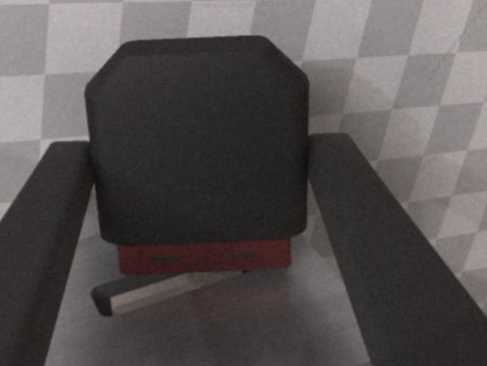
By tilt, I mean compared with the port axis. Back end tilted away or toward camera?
away
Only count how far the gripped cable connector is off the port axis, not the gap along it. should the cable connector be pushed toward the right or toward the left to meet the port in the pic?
toward the left
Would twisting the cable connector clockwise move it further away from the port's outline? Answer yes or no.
Yes
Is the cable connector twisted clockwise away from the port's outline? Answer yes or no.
Yes
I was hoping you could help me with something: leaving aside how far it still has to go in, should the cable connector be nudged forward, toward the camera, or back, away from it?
forward
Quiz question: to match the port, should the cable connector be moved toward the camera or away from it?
Toward it
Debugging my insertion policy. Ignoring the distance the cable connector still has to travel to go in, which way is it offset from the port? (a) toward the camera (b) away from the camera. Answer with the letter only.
b
